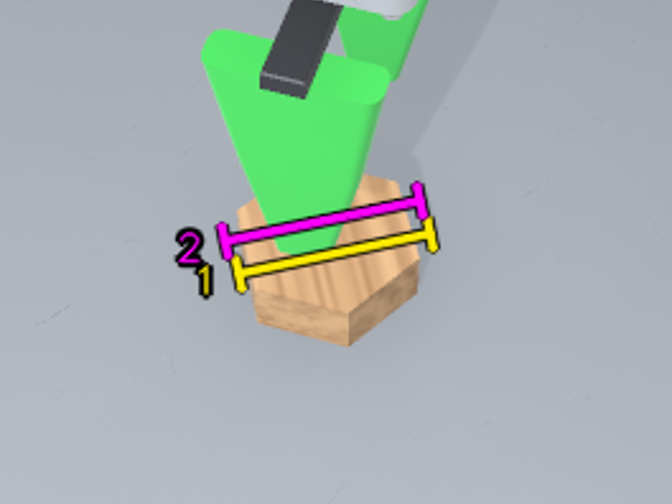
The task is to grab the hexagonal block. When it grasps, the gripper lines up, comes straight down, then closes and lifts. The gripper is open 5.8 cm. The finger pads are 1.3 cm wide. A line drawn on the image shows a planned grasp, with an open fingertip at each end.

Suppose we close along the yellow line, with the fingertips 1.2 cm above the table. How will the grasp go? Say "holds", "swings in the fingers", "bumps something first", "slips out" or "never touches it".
holds
